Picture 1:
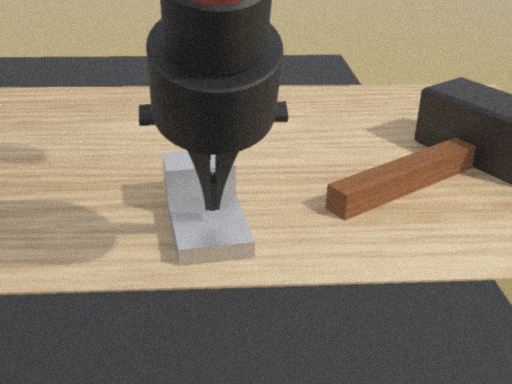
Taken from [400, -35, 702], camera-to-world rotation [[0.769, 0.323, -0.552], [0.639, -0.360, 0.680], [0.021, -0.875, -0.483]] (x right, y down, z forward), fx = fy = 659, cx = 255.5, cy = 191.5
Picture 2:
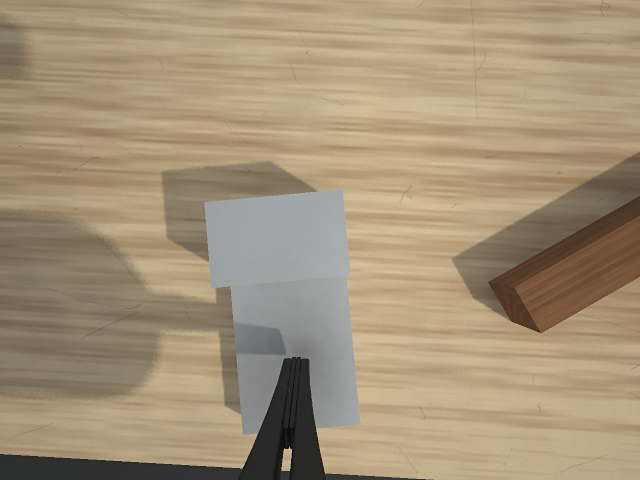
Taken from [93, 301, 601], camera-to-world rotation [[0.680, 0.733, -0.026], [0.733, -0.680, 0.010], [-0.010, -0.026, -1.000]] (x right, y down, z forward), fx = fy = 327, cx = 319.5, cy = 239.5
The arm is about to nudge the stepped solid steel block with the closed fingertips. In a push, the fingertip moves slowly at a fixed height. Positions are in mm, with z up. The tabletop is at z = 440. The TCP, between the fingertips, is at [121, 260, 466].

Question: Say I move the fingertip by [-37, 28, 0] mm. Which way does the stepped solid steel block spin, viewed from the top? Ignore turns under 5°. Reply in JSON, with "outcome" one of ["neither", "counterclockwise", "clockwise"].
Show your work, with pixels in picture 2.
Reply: The push goes from [296, 366] to [285, 253].
In picture 2, it goes mostly up.
The center of mass is at [288, 287]. Projected to the push's height, it's at [285, 291].
The push's line passes through the center of mass.
Pushing up, through the center of mass, slides it with almost no turn.
Answer: {"outcome": "neither"}
